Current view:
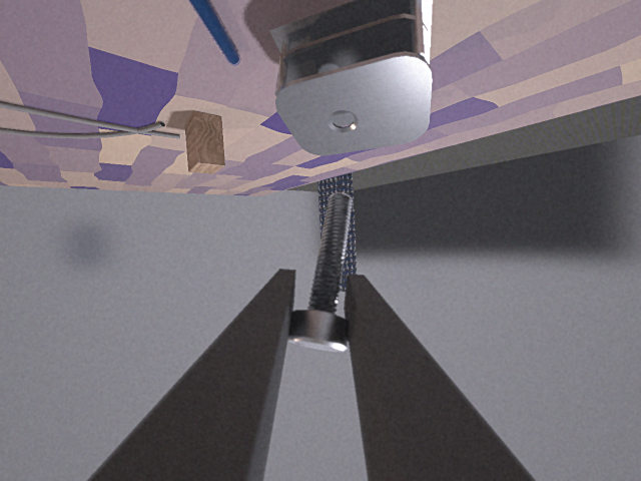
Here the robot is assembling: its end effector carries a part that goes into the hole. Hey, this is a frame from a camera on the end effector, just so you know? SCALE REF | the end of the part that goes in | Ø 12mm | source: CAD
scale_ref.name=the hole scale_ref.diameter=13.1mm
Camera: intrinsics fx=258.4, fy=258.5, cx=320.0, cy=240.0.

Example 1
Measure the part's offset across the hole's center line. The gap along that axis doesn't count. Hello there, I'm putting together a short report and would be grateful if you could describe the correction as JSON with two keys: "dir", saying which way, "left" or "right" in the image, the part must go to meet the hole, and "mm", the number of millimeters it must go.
{"dir": "left", "mm": 1.1}

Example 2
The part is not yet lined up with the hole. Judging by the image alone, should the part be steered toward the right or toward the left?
Toward the left

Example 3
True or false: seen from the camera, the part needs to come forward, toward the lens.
False

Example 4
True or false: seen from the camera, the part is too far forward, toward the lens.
True

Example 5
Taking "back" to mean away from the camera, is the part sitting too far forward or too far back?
too far forward

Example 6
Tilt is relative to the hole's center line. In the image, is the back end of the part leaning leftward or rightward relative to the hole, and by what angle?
Leftward, 6°

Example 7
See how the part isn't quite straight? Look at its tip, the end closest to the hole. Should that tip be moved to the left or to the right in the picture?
Left

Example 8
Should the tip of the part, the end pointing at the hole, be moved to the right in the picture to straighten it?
No

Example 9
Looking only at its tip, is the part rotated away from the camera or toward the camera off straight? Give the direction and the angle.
Away from the camera, 11°
